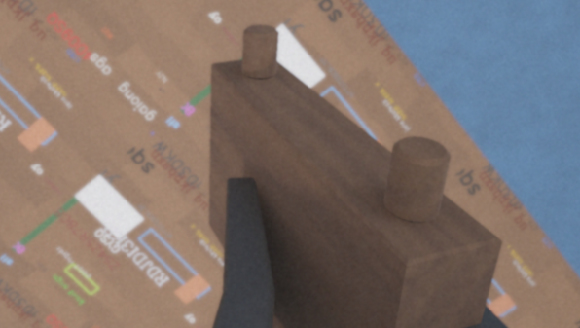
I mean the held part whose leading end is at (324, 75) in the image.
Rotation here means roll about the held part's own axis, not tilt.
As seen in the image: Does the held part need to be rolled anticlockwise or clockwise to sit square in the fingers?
Clockwise
